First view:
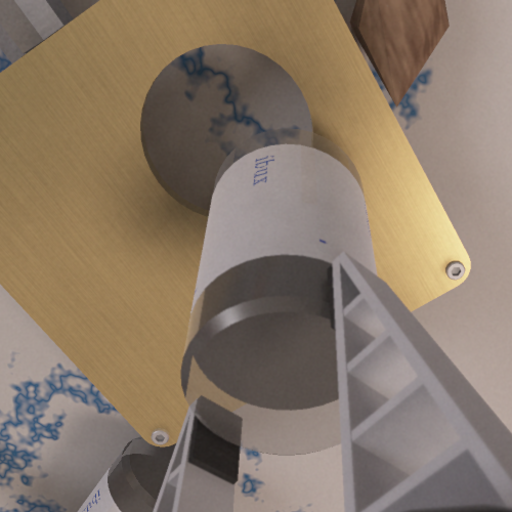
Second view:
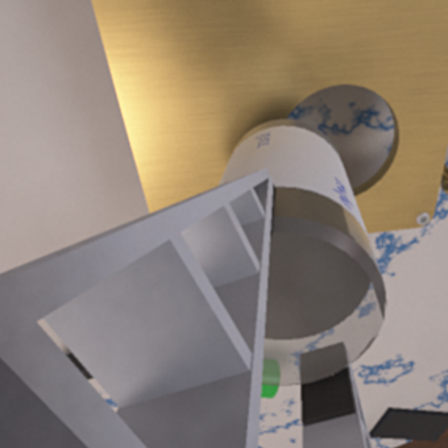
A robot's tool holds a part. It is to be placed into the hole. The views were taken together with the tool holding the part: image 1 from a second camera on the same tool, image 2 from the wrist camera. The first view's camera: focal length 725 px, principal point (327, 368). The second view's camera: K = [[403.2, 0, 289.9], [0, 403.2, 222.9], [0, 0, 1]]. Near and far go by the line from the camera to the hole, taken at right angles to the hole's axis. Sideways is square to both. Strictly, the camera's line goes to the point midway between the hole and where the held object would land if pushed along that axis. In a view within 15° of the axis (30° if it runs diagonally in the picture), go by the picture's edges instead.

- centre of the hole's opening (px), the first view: (227, 137)
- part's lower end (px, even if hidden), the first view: (289, 198)
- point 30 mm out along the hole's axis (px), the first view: (222, 166)
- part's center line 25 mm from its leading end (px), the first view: (288, 245)
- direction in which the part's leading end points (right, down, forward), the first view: [-0.04, -0.65, 0.76]
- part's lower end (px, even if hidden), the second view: (285, 174)
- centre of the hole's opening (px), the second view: (339, 147)
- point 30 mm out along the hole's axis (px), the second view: (361, 185)
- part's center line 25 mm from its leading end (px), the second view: (284, 202)
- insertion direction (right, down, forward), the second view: [-0.14, -0.55, 0.82]
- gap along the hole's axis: 0.006 m
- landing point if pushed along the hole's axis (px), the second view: (283, 167)
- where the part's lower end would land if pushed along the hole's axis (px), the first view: (288, 191)

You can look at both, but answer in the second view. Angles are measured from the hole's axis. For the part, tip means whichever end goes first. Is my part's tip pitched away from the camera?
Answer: Yes.

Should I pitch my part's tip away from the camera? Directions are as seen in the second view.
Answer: No.

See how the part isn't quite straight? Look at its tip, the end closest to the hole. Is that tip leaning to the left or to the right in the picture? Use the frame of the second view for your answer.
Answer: Right

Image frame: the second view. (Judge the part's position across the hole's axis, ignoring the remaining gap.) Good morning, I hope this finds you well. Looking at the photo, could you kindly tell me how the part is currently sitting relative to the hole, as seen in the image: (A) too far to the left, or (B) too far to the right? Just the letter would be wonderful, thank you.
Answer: A

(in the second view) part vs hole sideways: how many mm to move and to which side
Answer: 22 mm, right
